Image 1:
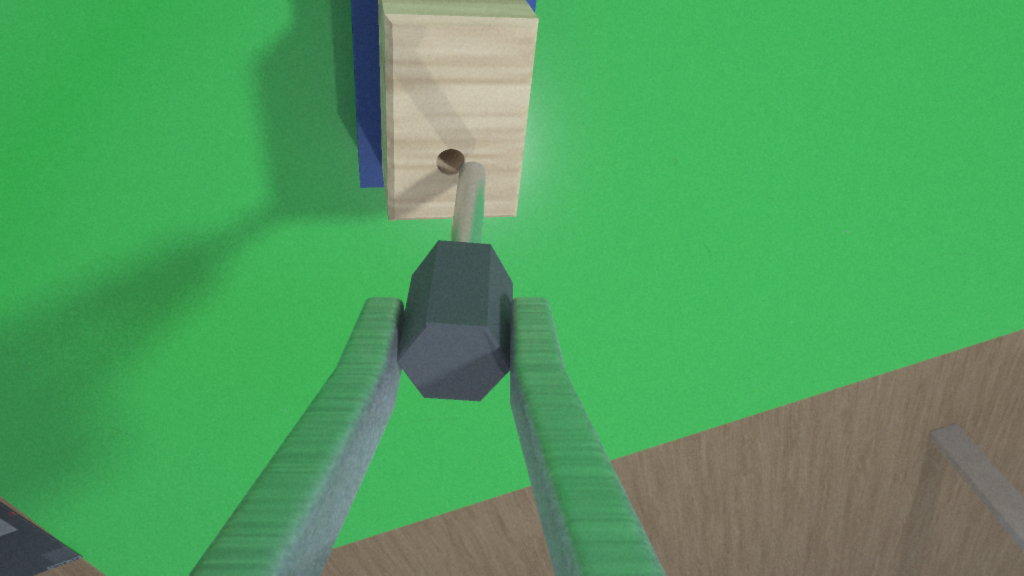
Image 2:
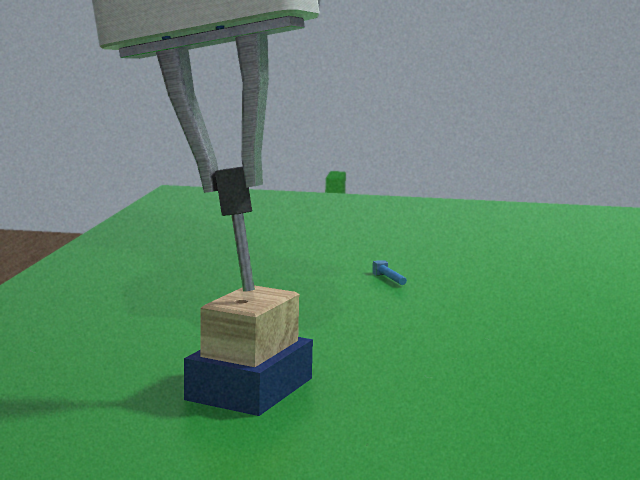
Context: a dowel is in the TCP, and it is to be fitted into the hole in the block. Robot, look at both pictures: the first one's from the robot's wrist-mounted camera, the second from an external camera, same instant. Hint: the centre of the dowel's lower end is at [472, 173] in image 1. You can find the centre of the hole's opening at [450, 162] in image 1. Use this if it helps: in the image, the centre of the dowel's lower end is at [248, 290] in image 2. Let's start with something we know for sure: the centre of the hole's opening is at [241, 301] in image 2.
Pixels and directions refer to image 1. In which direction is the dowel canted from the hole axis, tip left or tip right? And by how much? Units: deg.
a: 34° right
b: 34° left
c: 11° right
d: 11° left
c
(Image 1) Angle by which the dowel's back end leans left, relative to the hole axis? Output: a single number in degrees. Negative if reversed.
+11
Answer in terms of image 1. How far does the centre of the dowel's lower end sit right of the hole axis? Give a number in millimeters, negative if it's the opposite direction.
+4.8
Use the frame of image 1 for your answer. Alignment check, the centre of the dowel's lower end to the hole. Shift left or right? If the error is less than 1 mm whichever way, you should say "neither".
Left
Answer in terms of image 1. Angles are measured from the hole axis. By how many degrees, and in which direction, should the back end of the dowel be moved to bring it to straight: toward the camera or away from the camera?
5°, away from the camera
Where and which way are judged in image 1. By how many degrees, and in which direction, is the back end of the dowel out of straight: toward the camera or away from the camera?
5°, toward the camera
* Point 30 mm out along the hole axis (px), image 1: [467, 223]
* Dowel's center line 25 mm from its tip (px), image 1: [467, 223]
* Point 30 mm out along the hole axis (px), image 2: [241, 252]
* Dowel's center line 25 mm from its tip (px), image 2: [242, 248]
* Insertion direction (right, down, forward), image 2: [-0.03, 0.98, 0.22]
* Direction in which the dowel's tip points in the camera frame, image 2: [0.14, 0.98, 0.11]
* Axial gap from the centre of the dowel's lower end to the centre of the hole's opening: 7.5 mm
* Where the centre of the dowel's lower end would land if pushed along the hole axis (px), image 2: [248, 302]
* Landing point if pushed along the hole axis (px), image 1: [468, 160]
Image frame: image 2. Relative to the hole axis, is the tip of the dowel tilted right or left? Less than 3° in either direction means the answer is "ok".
Right
